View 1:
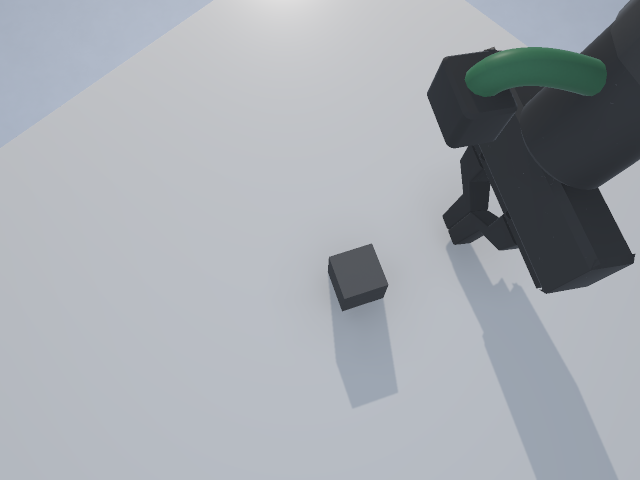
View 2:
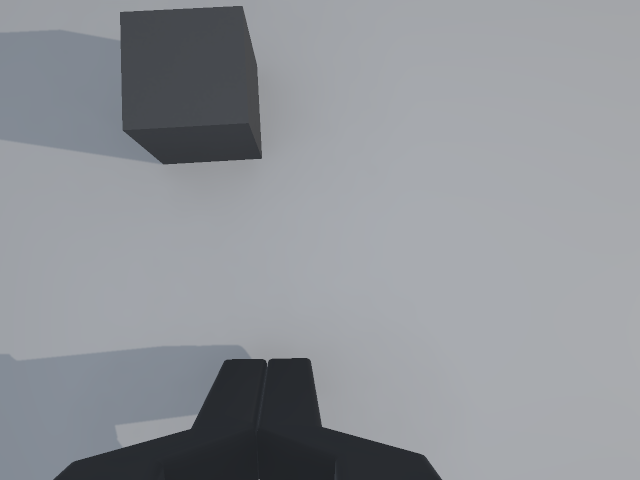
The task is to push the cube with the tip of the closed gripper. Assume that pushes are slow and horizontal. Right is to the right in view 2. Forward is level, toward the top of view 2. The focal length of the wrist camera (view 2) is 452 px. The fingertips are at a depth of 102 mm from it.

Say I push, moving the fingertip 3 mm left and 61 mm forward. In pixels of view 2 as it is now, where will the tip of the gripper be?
[257, 125]

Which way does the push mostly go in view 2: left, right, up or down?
up

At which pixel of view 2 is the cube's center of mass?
[198, 93]

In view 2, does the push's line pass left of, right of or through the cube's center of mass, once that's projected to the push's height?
Right of it

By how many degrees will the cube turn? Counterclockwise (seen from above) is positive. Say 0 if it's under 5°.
19
